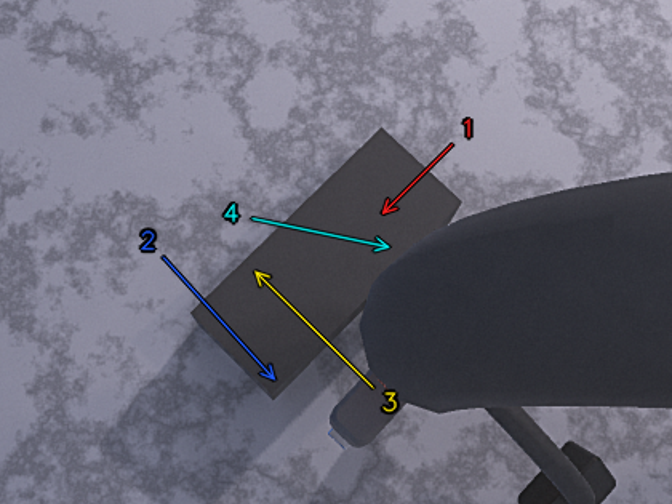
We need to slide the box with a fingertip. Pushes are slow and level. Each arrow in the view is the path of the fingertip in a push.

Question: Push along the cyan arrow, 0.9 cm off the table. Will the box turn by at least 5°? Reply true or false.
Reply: true
